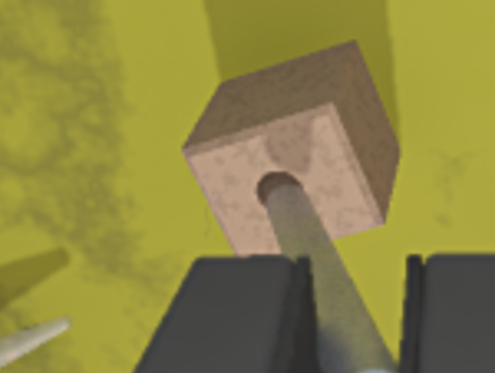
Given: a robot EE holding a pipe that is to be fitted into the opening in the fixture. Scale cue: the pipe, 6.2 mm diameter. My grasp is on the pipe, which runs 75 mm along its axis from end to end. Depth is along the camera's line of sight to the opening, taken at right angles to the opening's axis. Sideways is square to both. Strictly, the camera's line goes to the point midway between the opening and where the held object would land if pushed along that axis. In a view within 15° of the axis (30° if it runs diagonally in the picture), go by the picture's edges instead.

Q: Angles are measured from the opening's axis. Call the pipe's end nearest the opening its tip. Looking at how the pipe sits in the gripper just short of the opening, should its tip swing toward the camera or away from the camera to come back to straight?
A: Its tip should swing 20° toward the camera.
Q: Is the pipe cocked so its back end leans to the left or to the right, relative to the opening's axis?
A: right
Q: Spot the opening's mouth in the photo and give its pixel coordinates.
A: (280, 193)
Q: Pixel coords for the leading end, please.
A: (288, 206)
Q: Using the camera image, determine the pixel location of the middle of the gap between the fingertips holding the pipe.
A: (367, 348)
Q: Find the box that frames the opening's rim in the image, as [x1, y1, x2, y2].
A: [256, 171, 304, 214]
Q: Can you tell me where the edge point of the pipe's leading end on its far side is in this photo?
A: (281, 227)
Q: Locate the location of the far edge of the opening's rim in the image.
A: (272, 212)
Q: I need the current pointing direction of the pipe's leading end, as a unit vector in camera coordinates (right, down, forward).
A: [-0.26, -0.33, 0.91]
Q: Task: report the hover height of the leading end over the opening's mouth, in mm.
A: 3.9 mm
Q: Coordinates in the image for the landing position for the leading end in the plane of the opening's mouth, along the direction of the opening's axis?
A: (293, 193)
